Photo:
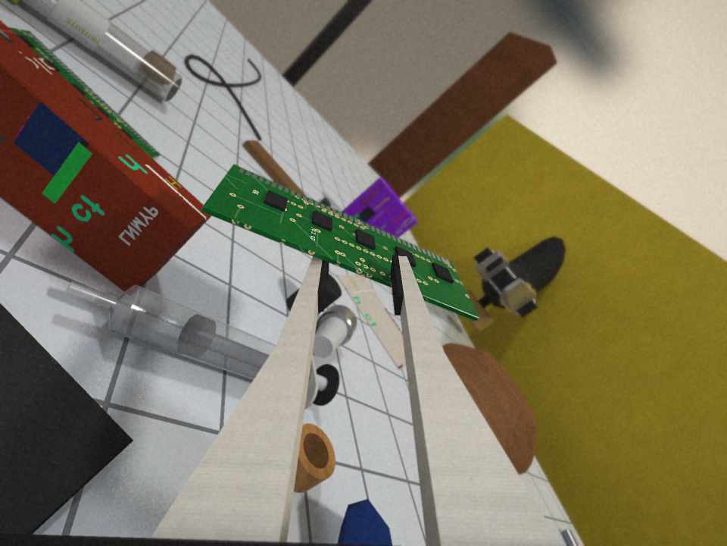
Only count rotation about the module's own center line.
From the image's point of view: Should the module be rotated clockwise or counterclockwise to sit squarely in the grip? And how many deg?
counterclockwise, 24°
